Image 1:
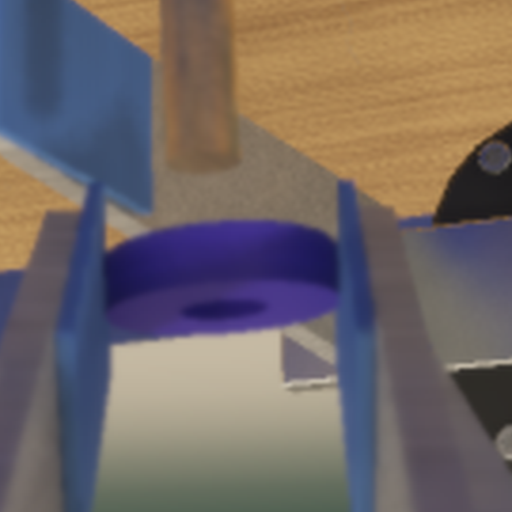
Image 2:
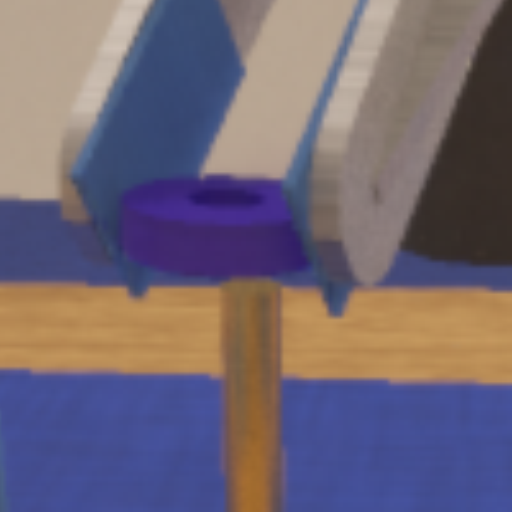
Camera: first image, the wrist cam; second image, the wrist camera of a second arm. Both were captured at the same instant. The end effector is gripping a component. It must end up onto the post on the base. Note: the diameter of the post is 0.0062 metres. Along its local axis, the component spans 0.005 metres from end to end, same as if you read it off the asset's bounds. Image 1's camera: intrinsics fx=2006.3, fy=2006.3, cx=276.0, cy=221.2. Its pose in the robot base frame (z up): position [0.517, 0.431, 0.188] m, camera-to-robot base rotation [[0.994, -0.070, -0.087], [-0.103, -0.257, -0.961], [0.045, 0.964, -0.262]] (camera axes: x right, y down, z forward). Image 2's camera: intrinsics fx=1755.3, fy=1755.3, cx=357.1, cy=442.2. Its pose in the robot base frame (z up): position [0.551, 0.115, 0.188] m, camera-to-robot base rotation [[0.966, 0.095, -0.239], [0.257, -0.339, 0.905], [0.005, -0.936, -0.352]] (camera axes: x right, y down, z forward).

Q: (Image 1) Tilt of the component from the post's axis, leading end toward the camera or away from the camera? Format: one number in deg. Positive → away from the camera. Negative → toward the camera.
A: 0
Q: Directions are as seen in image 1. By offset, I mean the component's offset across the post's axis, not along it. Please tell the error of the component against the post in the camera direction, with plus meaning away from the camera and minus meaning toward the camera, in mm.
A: +7 mm
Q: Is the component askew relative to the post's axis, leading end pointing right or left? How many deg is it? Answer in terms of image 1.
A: left, 2°
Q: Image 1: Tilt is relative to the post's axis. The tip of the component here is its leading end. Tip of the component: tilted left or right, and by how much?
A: Left by 2°
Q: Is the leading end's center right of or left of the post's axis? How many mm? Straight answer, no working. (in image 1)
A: right, 1 mm
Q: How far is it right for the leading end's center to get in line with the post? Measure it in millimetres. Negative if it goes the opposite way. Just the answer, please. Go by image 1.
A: -1
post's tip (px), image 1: (202, 162)
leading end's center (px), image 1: (219, 251)
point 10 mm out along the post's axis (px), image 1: (207, 282)
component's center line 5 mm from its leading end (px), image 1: (223, 309)
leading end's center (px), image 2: (226, 250)
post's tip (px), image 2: (250, 286)
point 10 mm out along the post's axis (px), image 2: (248, 187)
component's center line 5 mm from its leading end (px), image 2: (226, 199)
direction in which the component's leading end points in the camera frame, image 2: [-0.04, 0.93, 0.36]
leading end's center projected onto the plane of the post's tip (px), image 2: (227, 306)
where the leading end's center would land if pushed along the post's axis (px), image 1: (217, 188)
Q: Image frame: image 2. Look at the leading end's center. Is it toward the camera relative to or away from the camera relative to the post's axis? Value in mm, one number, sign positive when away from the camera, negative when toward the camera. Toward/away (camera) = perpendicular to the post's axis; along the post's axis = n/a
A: -7
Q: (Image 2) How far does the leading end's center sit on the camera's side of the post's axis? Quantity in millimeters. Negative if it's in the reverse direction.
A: +7
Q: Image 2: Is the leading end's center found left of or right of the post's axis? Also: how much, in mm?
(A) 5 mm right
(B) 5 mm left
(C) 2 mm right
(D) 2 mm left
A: D
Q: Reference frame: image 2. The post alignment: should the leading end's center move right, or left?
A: right
